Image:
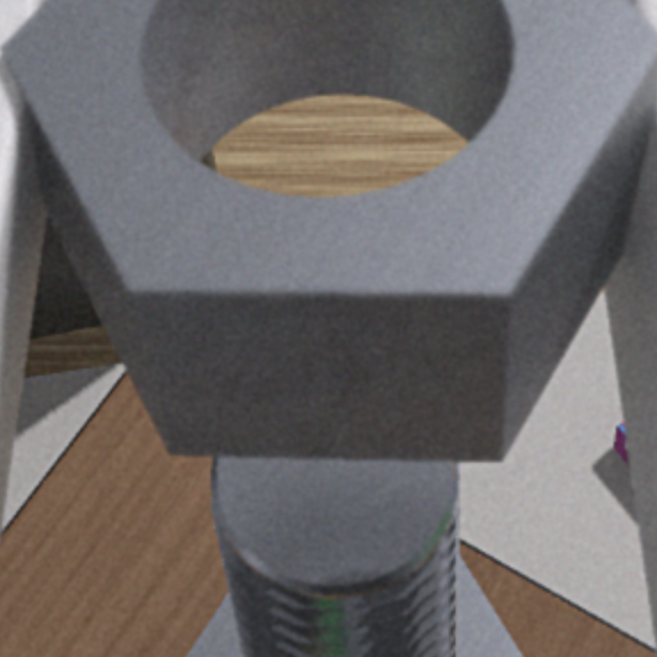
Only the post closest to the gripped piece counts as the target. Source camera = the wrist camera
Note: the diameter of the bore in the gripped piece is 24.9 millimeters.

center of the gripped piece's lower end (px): [338, 223]
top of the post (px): [333, 469]
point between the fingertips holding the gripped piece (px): [328, 42]
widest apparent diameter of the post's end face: 234 px
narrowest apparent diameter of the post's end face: 218 px
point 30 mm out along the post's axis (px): [314, 289]
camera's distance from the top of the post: 16.1 cm
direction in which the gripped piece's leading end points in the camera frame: [0.11, 0.71, 0.69]
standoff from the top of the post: 40.2 mm
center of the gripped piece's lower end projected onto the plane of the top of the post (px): [359, 478]
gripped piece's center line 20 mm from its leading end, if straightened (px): [325, 48]
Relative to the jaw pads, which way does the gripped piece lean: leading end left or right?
right
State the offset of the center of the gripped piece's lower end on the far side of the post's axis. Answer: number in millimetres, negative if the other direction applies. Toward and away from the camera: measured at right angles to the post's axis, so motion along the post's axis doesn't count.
-1.0
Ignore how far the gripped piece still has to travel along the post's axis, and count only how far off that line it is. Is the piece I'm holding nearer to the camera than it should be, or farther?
It's nearer than it should be.
